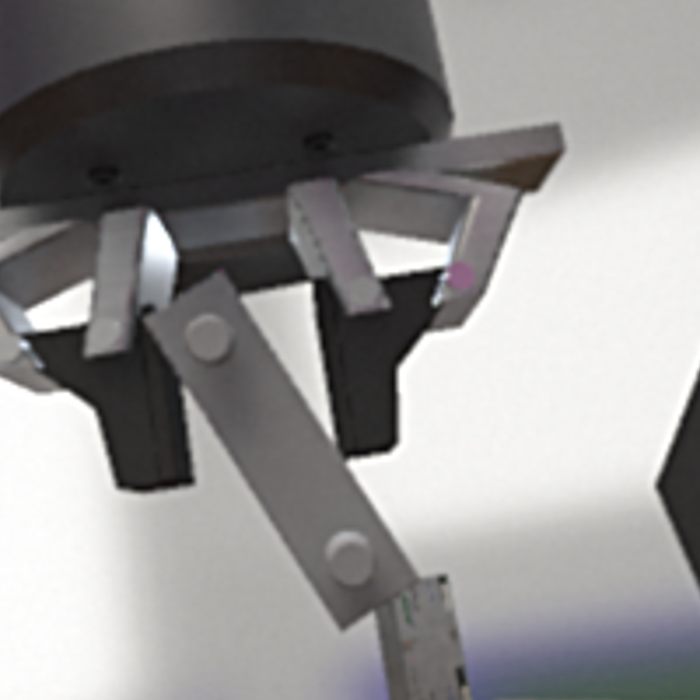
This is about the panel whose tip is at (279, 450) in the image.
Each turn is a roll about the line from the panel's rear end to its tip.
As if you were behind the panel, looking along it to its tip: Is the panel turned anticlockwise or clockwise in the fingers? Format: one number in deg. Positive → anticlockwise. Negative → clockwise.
-23.7
